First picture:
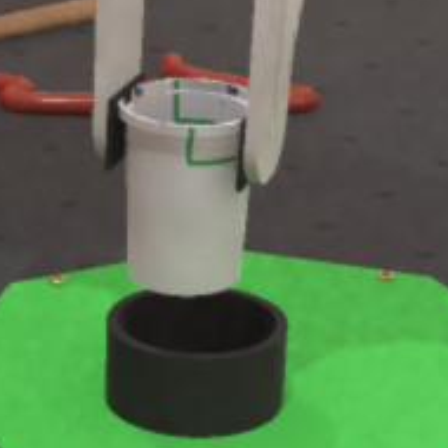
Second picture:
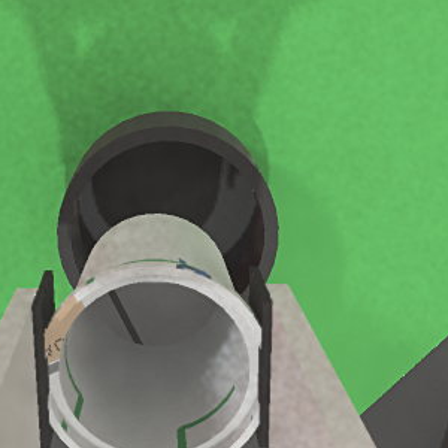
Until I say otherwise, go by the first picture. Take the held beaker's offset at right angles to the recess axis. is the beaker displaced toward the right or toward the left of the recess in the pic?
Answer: toward the left

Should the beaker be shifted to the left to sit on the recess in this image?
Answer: No

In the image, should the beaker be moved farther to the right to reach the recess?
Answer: Yes

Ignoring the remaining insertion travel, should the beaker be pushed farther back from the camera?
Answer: Yes.
